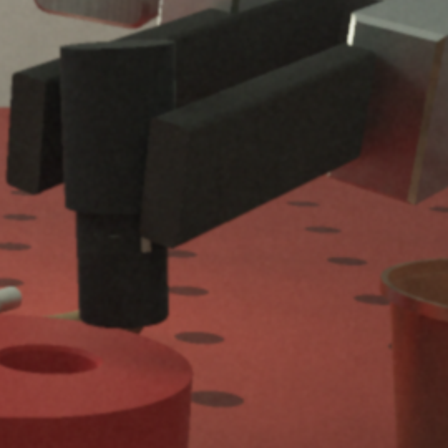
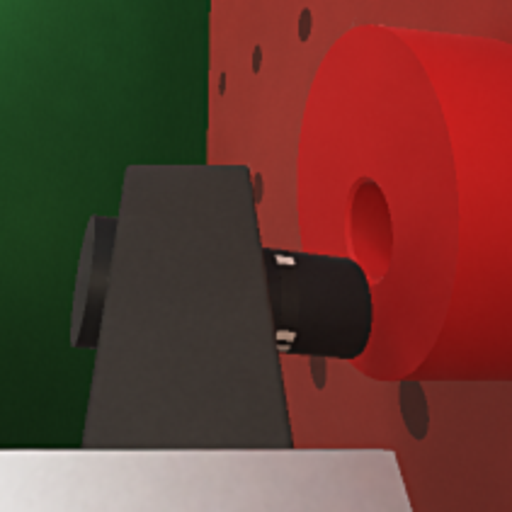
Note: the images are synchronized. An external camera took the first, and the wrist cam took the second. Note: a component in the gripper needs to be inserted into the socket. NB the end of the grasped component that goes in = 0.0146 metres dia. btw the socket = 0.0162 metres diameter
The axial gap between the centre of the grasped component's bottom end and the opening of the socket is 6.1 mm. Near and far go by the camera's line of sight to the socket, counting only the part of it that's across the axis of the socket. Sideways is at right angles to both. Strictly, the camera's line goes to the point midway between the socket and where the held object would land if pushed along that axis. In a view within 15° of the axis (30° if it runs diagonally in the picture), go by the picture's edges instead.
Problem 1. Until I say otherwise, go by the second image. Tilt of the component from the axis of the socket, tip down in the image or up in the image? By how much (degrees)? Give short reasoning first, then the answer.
Tip at (351, 307)
30 mm back along its center line: (173, 288)
If it were straight, that would be at (171, 304)
The difference has a component of 16.5 px up in the image
At about 7.31 px/mm, that's 16.5 / 7.31 = 2.3 mm
Its rear end leans asin(2.3 / 30) = 4° that way, so its tip points down in the image
Final answer: 4 degrees down

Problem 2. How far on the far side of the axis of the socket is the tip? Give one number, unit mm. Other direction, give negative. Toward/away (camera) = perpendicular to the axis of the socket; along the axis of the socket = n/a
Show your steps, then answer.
The second image: tip at (351, 307), socket at (366, 229)
The first image: tip at (123, 318), socket at (47, 358)
Let g be the gap along the axis, d the offset away from the second image's camera, and s the offset downward in the second image
s ≈ 12.1 mm
In the second image it looks 3.2 mm out along the axis: 0.89 g + 0.46 d - 0.02 s = 3.2
In the first image it looks 7.1 mm out along the axis: 0.96 g - 0.27 d = 7.1
Solving: g = 6.2 mm, d = -4.4 mm
Final answer: -4.4

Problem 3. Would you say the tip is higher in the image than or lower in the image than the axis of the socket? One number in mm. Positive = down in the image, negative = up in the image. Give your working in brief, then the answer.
Tip at (351, 307), socket at (366, 229)
Gap along the axis ≈ 6.1 mm
Pushed straight in, it lands at (385, 307)
Its miss has a component of 78.7 px down in the image
Scale that way ≈ 6.49 px/mm
Offset = 78.7 / 6.49 = 12.1 mm
Final answer: 12.1
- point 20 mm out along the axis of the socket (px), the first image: (52, 236)
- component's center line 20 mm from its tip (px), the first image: (120, 196)
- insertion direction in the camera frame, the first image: [-0.02, 0.98, 0.21]
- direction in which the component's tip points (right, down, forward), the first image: [0.05, 0.98, 0.20]
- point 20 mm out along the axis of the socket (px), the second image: (260, 224)
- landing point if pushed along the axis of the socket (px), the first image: (121, 355)
